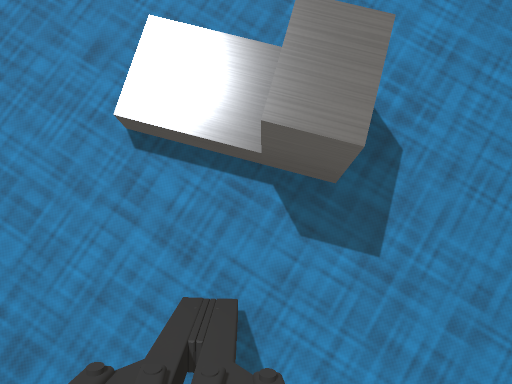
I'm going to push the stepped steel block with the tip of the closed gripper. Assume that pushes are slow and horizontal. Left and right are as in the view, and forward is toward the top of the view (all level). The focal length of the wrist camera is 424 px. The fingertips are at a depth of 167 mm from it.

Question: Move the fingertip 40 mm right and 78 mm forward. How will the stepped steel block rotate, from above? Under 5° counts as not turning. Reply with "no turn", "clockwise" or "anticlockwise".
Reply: anticlockwise

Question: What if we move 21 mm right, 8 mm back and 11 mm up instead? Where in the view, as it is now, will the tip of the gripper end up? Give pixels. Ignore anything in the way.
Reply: [264, 335]
